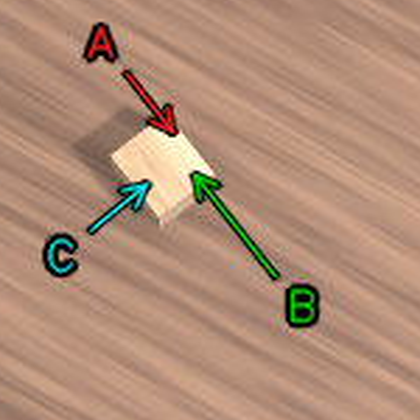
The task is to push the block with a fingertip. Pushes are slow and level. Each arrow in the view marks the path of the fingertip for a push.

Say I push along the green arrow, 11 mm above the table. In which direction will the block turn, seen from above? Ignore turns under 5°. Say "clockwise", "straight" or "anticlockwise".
anticlockwise
